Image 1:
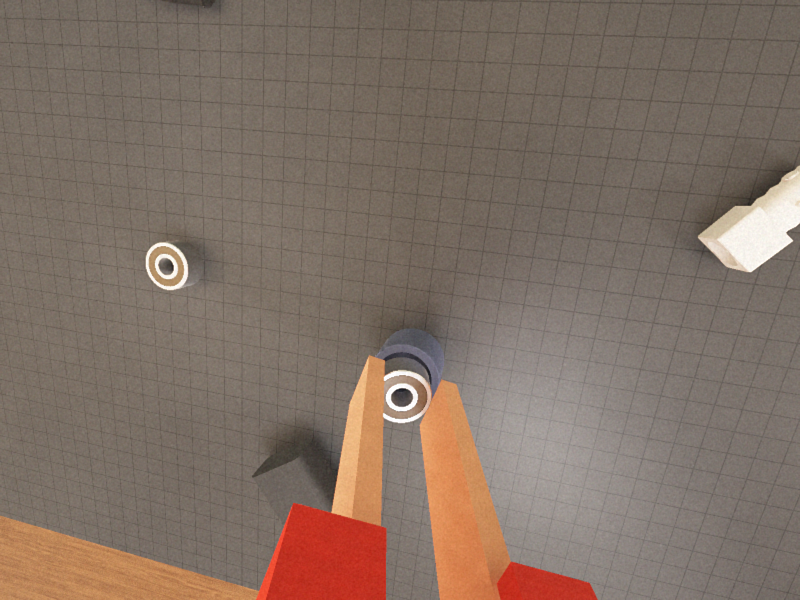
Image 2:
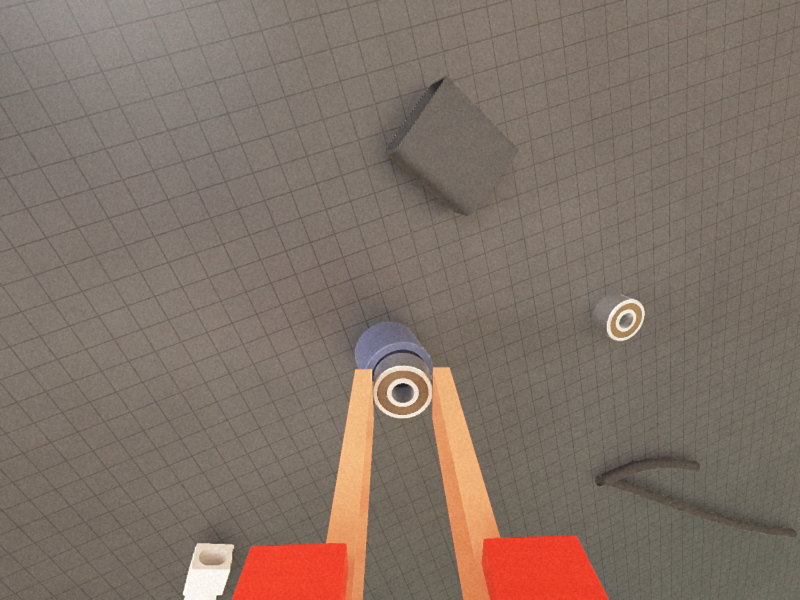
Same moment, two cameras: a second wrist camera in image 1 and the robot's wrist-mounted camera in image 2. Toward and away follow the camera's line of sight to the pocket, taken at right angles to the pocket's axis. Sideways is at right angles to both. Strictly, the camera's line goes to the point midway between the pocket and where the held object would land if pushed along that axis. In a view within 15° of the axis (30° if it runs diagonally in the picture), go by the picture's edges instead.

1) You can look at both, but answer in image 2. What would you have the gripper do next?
Tilt the held ball bearing's rear end 12° right and 6° away from the camera, pivoting on its leading end. Then slide it straight in.
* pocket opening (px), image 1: (403, 378)
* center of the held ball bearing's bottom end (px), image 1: (401, 382)
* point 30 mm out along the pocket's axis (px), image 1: (384, 420)
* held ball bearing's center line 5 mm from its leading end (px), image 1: (401, 390)
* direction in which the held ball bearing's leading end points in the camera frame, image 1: [-0.03, -0.32, 0.95]
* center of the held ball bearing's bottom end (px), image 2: (402, 378)
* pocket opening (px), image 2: (399, 375)
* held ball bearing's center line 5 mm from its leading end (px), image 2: (402, 385)
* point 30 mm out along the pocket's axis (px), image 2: (425, 424)
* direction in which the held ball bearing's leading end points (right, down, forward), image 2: [-0.03, -0.32, 0.95]
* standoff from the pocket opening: 2.9 mm
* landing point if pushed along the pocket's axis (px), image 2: (399, 374)
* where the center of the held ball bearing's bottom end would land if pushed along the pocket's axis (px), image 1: (402, 379)
